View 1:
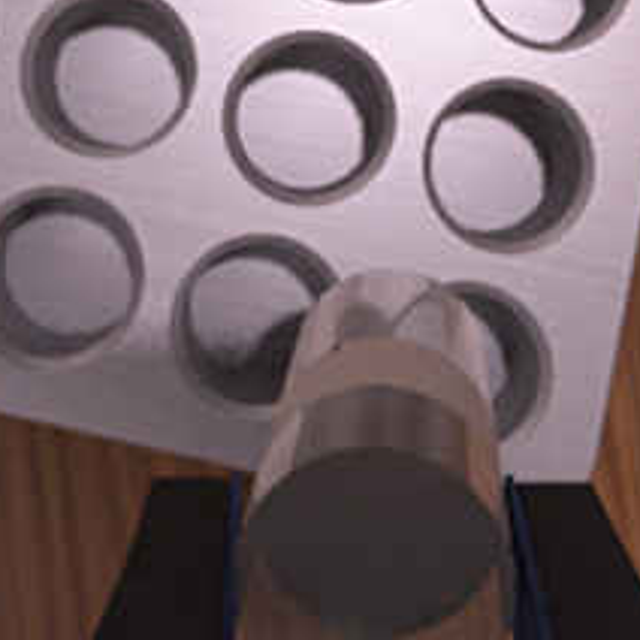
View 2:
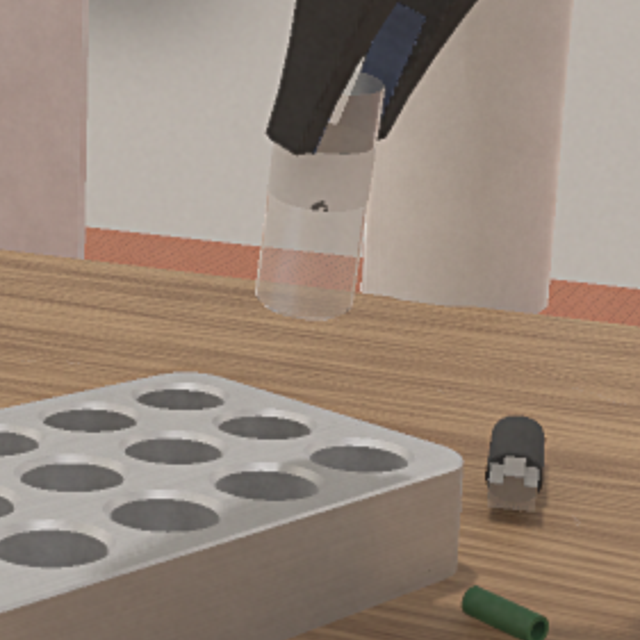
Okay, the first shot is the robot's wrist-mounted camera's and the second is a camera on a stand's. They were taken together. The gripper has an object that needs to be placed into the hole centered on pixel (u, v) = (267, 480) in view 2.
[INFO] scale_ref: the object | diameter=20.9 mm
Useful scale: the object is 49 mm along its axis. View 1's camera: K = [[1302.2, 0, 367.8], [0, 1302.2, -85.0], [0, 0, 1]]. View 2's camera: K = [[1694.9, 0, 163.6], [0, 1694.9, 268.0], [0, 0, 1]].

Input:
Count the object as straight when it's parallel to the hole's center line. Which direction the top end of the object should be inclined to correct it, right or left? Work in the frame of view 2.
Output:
It should be inclined to the left.
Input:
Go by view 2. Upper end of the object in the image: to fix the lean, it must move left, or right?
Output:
left
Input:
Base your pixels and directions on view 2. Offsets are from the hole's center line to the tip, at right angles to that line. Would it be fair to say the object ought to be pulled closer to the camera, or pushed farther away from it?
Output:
pulled
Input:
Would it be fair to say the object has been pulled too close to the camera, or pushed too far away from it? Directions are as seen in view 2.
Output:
pushed
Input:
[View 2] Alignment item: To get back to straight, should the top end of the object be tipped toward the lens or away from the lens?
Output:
The top end should be tipped 10° away from the lens.
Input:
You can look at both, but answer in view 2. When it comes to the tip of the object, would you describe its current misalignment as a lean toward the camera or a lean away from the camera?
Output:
Away
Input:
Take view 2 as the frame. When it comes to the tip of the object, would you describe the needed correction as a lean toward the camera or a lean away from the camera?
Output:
Toward
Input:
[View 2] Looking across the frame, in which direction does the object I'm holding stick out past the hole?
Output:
To the right.
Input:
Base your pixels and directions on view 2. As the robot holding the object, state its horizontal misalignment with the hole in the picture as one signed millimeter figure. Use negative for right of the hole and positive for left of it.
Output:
-6.0 mm
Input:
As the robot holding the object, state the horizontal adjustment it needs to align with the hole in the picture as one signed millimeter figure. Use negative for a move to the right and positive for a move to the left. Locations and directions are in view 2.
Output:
+6.0 mm
